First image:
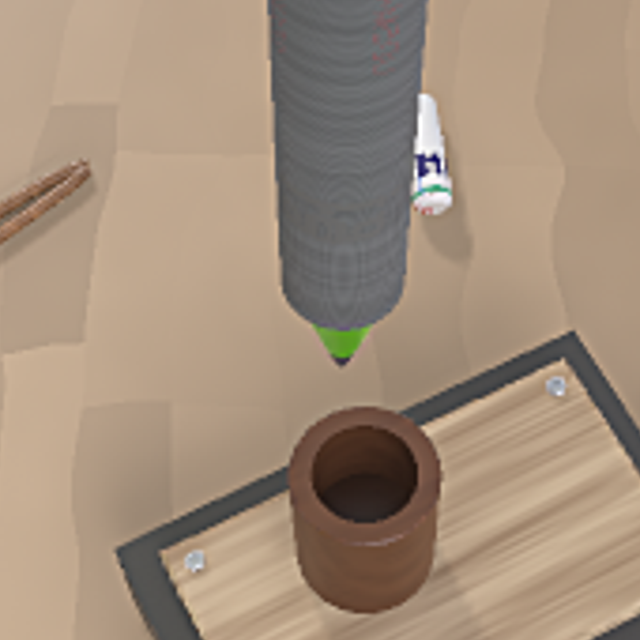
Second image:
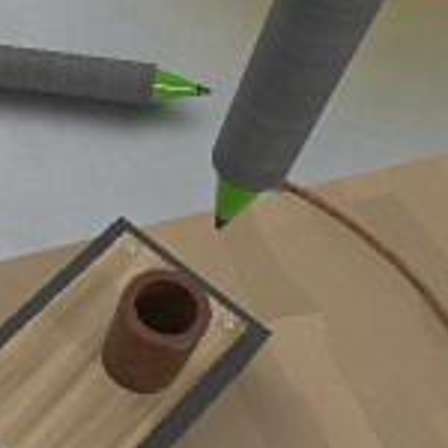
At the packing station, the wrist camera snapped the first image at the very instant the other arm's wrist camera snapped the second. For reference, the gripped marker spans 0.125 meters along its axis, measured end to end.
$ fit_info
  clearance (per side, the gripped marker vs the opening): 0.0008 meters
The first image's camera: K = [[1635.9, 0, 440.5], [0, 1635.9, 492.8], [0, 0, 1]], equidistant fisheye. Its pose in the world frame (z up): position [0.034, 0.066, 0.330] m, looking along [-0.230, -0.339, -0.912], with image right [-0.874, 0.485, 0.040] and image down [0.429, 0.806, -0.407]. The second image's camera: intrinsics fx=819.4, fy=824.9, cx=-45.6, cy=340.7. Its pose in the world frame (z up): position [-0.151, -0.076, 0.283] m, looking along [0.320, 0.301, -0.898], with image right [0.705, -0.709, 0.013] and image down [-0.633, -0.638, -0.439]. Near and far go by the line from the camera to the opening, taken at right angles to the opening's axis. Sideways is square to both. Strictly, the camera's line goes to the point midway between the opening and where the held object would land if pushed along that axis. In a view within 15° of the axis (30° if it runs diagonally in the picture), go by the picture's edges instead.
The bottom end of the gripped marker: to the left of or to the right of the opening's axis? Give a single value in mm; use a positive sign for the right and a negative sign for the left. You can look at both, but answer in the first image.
-3

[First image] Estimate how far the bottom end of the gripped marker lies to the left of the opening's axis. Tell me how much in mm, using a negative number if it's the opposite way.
3

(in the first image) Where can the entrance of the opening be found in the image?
(364, 473)

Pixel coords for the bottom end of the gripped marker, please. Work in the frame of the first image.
(341, 362)

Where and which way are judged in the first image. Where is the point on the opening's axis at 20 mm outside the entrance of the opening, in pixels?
(364, 423)

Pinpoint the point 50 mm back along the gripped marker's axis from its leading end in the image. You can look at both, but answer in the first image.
(344, 179)

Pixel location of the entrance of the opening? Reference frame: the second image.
(166, 307)

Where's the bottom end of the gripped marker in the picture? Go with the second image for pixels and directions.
(218, 227)

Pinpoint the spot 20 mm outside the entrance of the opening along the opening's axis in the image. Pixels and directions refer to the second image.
(184, 272)

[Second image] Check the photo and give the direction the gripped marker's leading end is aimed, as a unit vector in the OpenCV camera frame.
[0.01, 0.45, 0.89]

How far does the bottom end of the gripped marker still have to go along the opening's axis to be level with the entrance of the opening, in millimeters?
41 mm

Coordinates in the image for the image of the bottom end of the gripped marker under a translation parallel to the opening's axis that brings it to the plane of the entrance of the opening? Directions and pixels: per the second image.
(177, 304)

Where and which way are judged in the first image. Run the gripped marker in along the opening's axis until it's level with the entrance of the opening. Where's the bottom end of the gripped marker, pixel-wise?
(345, 473)
